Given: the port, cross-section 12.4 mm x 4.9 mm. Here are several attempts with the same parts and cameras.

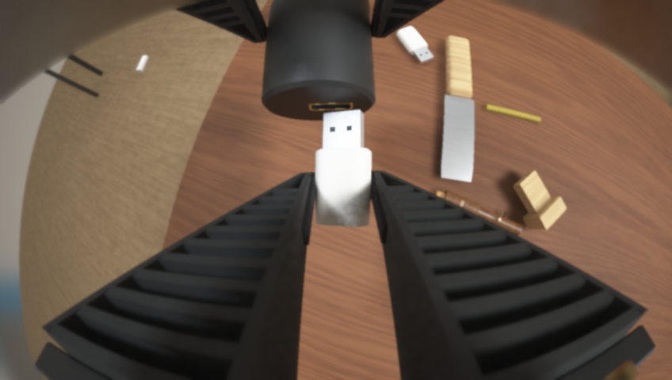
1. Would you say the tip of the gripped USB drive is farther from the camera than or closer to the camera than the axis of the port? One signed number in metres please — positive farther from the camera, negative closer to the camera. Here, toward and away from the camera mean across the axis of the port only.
-0.001
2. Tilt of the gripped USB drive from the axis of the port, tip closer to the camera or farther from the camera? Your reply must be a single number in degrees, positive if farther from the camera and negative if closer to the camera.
0
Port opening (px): [330, 106]
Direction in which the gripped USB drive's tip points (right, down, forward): [0.02, -1.00, 0.01]
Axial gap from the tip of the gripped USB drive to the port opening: 0.003 m

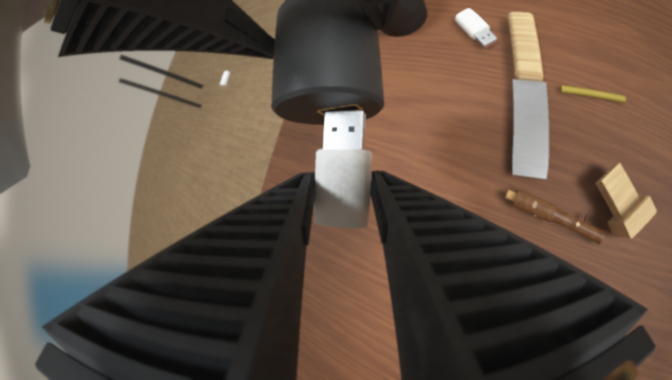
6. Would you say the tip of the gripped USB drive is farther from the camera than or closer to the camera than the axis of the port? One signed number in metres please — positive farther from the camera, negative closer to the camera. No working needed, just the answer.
-0.002
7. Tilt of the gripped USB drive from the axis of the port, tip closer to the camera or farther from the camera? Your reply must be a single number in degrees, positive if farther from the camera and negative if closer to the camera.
-3
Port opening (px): [339, 110]
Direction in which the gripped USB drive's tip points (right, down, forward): [0.04, -1.00, -0.03]
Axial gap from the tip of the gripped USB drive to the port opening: 0.002 m

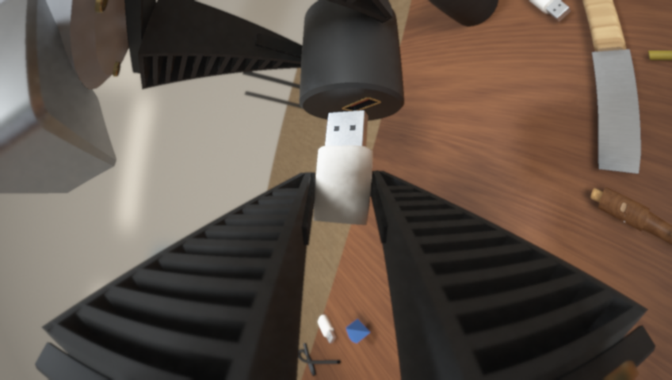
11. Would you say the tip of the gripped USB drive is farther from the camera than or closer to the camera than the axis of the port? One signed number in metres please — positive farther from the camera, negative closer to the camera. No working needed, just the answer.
-0.003
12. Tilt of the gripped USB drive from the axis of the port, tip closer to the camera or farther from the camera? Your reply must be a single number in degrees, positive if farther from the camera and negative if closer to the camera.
4
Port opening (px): [360, 105]
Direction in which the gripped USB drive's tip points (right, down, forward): [0.08, -0.99, 0.10]
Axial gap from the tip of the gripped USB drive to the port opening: 0.004 m

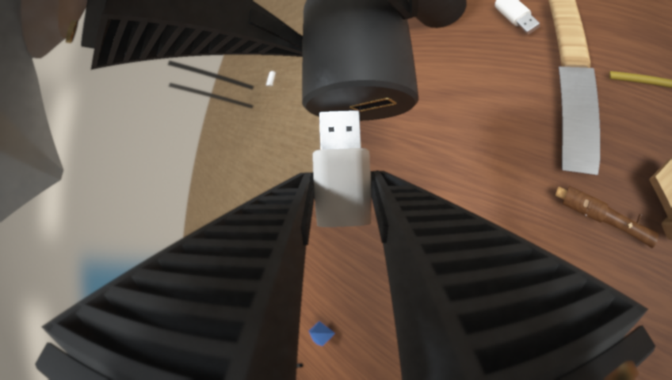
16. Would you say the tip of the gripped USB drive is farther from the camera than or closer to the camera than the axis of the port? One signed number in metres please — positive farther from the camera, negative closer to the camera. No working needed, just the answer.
0.002
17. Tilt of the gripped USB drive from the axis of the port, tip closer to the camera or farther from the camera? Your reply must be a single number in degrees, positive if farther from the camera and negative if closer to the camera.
-1
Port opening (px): [372, 105]
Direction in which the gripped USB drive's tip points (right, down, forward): [-0.04, -1.00, -0.01]
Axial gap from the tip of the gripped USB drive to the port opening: 0.002 m
